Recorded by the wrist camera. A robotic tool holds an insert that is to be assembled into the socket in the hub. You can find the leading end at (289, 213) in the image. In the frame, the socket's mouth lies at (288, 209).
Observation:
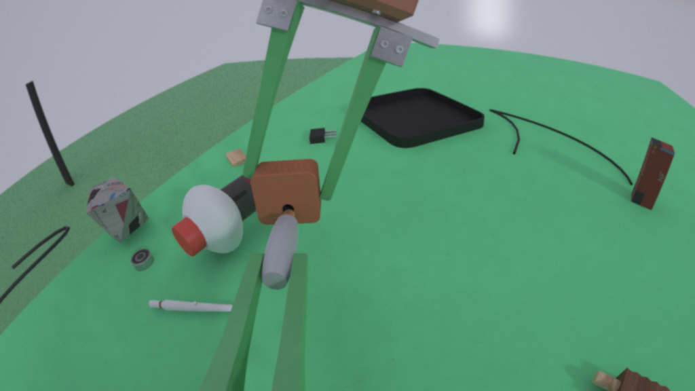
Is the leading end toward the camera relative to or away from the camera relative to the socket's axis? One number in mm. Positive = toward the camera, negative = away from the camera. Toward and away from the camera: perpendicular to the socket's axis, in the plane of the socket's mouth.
-1.3
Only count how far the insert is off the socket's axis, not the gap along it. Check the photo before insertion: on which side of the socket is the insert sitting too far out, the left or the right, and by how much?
The right, 1.3 mm
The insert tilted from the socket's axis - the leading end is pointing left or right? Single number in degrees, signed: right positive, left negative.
1
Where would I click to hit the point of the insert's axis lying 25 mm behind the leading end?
(283, 240)
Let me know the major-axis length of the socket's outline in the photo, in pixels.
12
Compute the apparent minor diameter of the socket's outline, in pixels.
10
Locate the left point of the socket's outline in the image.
(282, 208)
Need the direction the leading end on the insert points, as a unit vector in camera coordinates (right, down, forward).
[-0.01, -0.50, 0.87]
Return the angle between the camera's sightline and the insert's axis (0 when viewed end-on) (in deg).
35
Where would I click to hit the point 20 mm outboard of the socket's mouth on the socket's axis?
(283, 229)
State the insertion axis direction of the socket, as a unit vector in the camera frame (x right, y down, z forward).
[-0.03, -0.50, 0.87]
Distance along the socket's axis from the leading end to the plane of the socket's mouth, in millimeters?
2.0 mm
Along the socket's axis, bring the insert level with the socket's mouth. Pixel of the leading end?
(289, 211)
